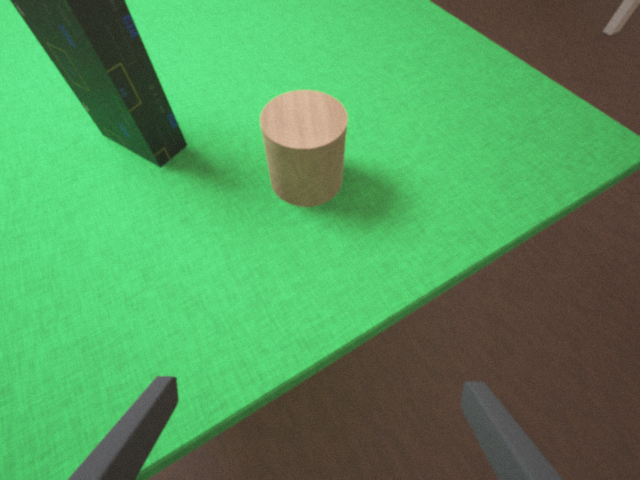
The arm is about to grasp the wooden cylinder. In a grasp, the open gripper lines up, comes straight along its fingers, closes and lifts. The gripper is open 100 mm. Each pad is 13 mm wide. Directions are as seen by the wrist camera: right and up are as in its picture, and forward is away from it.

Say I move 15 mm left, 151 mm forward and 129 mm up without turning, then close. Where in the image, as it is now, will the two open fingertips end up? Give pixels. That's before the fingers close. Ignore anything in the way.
(238, 142) and (364, 144)

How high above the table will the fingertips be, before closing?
57 mm

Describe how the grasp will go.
It's held firmly, and lifts cleanly.
